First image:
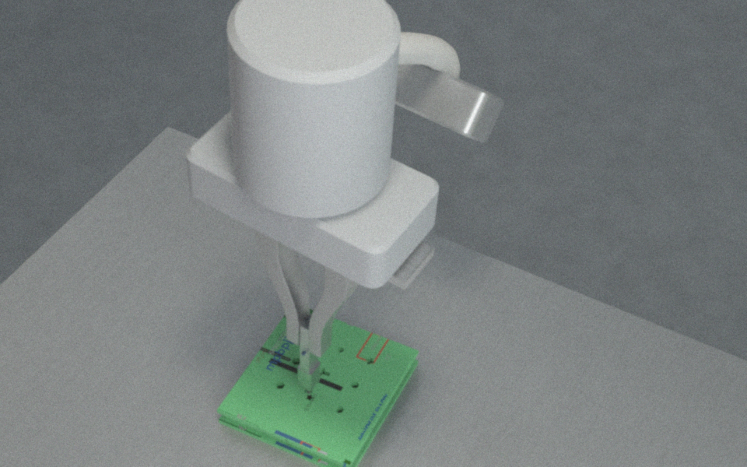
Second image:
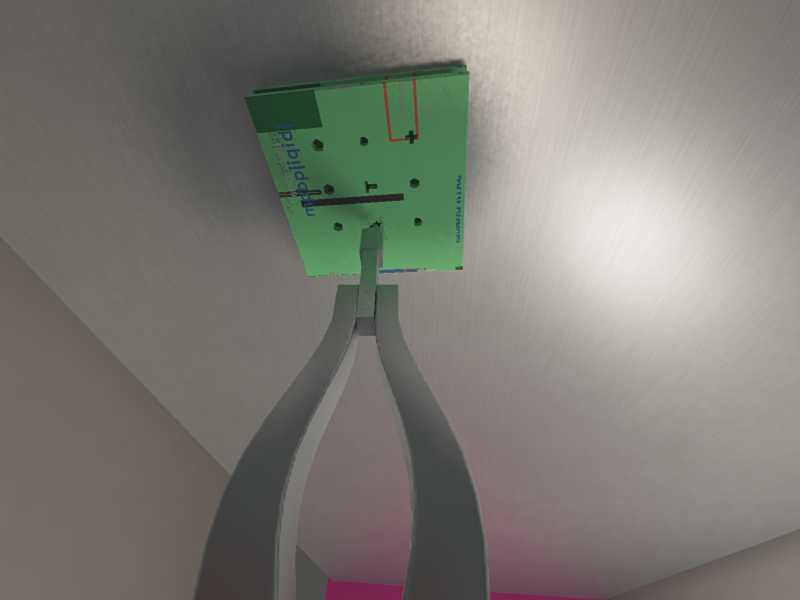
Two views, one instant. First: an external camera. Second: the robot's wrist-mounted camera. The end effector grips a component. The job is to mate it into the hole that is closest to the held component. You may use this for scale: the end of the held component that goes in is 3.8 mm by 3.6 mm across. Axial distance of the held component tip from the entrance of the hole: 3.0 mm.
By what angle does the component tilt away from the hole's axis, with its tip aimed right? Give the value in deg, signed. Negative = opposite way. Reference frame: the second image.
-3
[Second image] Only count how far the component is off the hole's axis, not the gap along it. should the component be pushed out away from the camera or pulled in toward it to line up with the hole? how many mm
pushed out away from the camera, 0.8 mm
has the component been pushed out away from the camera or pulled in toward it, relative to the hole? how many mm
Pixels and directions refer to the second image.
pulled in toward the camera, 0.8 mm
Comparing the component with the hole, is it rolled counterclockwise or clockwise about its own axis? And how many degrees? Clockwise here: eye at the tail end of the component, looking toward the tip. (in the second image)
Hard to tell from this view: probably between 28° clockwise and 4° counterclockwise. I'd look again from closer, or from another side.
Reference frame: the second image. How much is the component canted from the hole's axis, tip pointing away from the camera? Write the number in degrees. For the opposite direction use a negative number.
1
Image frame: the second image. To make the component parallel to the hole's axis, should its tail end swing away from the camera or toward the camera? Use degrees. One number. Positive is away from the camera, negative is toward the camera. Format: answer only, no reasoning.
1
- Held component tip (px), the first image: [308, 391]
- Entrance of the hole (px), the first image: [309, 397]
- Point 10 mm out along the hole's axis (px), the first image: [308, 385]
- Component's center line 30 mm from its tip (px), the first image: [309, 357]
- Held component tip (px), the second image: [373, 226]
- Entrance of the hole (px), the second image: [377, 224]
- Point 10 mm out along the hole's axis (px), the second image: [374, 237]
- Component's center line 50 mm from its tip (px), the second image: [367, 306]
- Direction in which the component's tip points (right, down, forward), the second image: [0.00, -0.69, 0.72]
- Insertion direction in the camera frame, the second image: [0.06, -0.69, 0.72]
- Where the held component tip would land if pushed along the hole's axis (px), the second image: [374, 222]
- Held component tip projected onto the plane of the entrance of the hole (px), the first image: [308, 395]
